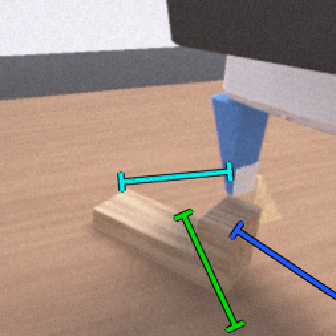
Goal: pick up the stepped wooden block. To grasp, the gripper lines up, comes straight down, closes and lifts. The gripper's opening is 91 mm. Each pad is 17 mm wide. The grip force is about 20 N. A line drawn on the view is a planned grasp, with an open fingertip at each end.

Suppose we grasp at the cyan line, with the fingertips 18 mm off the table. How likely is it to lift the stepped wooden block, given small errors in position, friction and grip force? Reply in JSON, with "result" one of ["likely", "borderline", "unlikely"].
{"result": "unlikely"}
